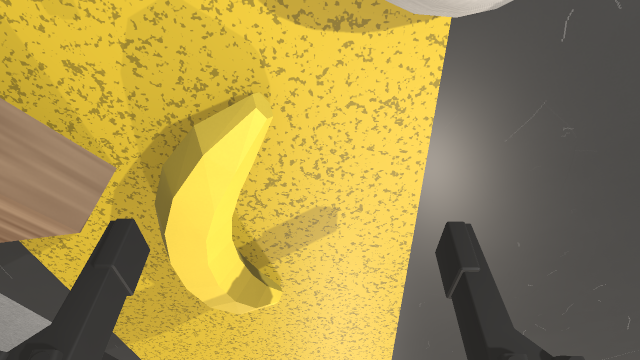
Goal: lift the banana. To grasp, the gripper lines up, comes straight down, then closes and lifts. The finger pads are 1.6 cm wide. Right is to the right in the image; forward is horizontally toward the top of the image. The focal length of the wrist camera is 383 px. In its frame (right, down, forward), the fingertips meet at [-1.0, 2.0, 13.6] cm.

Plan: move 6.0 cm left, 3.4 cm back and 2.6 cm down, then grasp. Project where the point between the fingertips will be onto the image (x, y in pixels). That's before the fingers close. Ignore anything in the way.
[170, 234]

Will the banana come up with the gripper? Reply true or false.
true

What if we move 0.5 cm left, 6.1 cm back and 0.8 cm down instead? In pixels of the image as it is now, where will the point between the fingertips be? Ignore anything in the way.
[288, 299]
